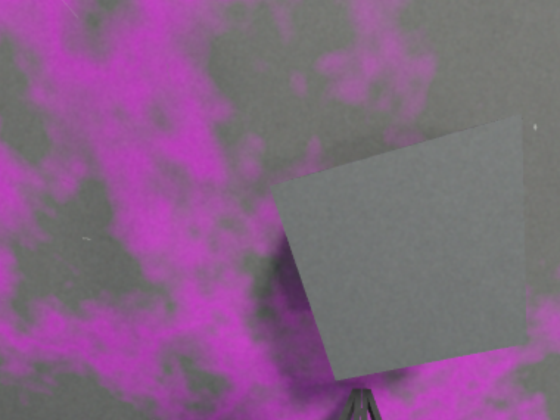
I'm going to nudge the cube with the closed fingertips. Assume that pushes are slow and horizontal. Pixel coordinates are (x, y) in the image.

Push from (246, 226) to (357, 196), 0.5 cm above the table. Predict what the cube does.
It slides, and turns clockwise by about 30° (seen from above).
